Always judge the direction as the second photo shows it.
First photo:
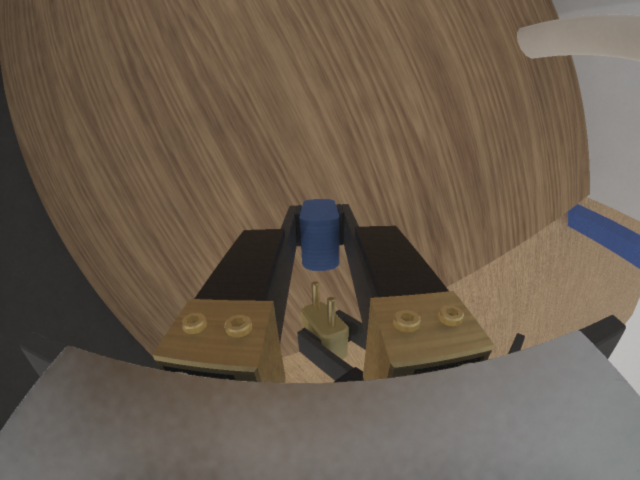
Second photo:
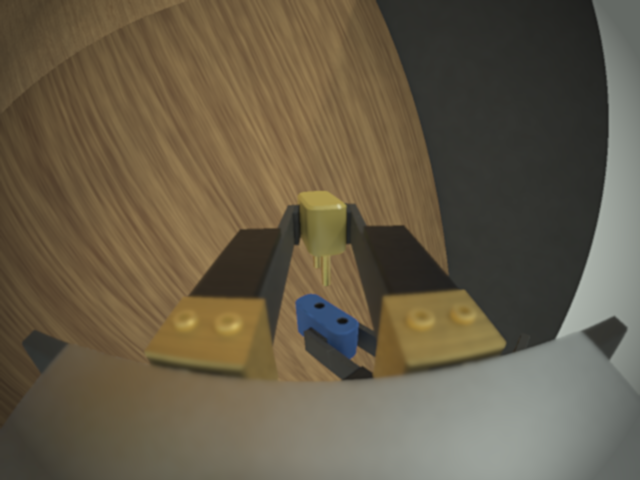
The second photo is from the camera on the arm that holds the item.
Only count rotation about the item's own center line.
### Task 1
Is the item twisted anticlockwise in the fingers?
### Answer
Yes

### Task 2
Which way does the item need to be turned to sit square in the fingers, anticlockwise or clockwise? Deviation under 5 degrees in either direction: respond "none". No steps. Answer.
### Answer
Clockwise
